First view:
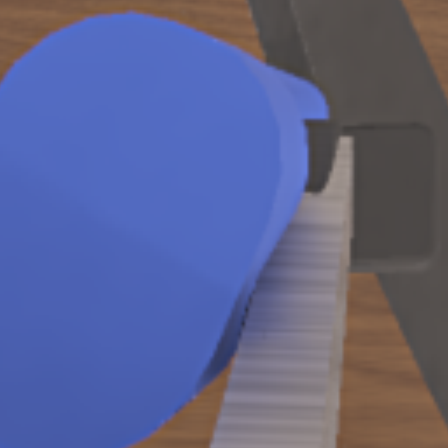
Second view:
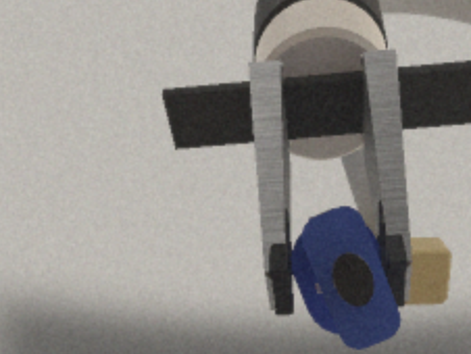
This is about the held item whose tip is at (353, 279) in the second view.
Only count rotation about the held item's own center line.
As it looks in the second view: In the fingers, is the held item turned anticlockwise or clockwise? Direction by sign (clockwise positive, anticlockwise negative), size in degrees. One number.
-18
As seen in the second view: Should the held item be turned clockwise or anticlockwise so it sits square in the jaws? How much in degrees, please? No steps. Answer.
clockwise, 18 deg
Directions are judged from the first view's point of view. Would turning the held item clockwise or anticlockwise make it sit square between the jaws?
anticlockwise
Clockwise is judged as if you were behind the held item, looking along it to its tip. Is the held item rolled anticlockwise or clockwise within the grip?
clockwise
